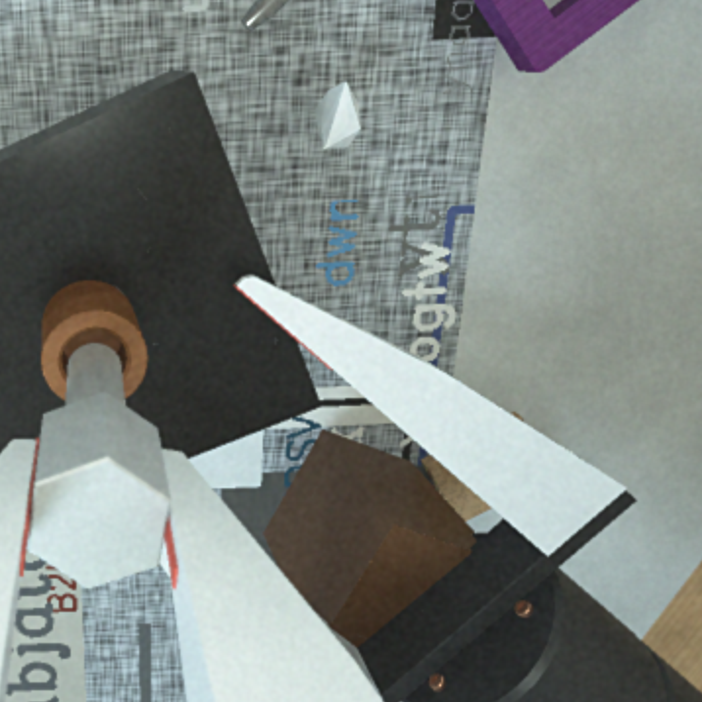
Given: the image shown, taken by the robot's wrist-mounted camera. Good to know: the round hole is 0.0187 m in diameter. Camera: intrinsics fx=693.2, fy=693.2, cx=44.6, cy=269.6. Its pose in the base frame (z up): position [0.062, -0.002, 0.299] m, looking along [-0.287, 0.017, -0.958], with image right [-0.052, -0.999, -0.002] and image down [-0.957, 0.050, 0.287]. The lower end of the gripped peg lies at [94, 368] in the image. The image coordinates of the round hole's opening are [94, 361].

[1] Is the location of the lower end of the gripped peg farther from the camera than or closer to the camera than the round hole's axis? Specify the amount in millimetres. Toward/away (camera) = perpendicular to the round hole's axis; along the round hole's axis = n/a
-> farther, 1.3 mm
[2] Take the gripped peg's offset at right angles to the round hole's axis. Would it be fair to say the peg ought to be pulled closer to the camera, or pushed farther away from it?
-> pulled
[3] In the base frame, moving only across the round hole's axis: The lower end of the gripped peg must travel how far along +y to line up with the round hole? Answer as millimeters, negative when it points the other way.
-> -0.2
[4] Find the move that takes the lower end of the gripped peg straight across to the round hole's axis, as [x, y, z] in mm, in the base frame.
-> [1.4, -0.2, 0.0]
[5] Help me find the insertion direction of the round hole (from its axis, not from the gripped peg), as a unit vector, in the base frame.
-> [0.00, 0.00, -1.00]
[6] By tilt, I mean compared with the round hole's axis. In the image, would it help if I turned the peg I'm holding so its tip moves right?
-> No
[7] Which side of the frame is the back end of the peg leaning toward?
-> Left
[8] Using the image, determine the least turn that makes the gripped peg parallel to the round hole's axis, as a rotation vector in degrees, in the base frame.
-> [3, 0, 0]
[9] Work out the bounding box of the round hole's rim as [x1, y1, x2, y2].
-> [61, 330, 127, 390]
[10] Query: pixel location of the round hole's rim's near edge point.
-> [89, 331]
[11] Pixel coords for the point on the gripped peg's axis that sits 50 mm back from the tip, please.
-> [96, 466]
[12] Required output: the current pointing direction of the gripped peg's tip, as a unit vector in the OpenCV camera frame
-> [0.06, -0.29, 0.96]
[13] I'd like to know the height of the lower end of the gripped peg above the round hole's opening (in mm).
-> 1.6 mm
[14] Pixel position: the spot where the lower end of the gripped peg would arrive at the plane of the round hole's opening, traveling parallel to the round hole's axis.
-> [94, 365]
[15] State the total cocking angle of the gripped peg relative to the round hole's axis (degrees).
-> 3°
